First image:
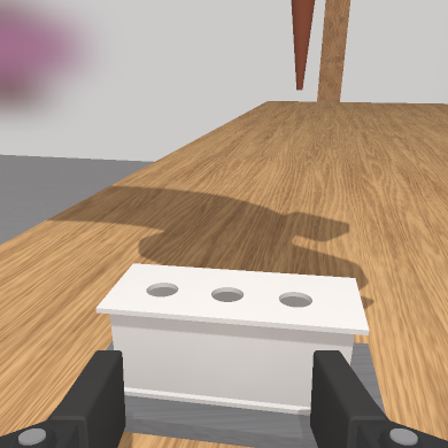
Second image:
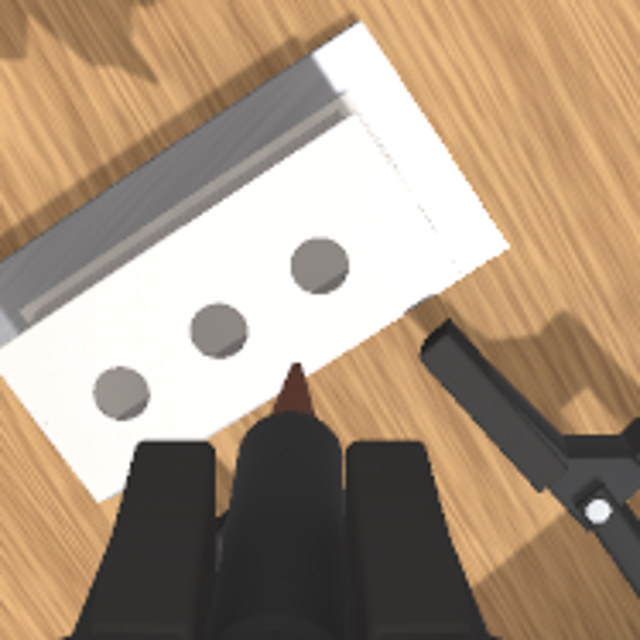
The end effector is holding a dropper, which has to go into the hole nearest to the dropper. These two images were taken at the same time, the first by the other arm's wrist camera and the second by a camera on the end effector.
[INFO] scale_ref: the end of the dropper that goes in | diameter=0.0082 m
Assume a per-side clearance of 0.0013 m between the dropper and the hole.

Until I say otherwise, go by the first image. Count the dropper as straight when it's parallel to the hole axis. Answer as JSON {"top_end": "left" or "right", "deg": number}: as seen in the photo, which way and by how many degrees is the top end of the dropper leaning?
{"top_end": "left", "deg": 2}
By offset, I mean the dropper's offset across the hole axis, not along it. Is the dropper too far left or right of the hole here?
left
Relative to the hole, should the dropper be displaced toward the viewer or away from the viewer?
Toward the viewer
